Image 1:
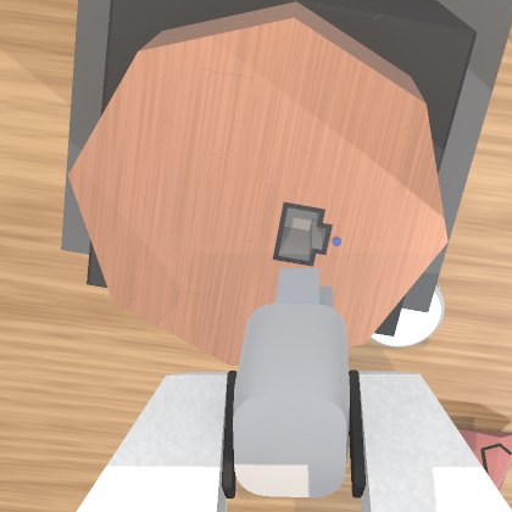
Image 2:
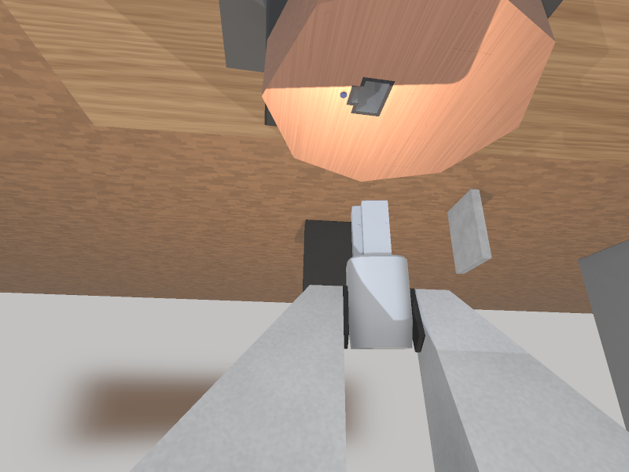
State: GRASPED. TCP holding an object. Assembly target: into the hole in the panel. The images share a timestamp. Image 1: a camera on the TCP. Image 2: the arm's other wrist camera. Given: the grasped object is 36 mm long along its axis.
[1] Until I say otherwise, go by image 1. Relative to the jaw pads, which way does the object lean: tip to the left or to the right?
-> Right
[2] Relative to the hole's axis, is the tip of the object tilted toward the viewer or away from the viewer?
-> Away
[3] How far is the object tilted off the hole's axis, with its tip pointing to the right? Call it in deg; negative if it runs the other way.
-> 1.0
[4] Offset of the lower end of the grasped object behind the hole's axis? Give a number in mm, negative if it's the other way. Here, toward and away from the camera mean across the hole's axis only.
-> -5
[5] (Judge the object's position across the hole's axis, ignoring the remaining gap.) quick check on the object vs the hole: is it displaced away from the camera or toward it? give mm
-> toward the camera, 5 mm
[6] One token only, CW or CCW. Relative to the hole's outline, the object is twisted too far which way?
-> CCW
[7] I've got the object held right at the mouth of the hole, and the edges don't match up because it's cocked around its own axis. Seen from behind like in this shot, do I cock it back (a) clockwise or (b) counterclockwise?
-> a
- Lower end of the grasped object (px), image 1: [299, 298]
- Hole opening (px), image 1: [298, 234]
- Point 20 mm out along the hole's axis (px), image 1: [296, 282]
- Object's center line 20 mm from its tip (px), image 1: [295, 368]
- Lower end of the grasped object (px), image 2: [371, 209]
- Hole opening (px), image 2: [371, 98]
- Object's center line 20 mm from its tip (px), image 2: [376, 282]
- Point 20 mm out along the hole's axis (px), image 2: [374, 154]
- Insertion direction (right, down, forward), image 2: [0.02, -0.92, 0.38]
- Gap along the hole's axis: 34 mm
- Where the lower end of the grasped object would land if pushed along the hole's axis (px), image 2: [366, 110]
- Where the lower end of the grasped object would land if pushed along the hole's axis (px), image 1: [302, 213]
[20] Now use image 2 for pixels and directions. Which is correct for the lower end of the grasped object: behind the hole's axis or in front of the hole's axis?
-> Behind
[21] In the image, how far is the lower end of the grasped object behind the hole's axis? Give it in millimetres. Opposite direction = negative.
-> 5
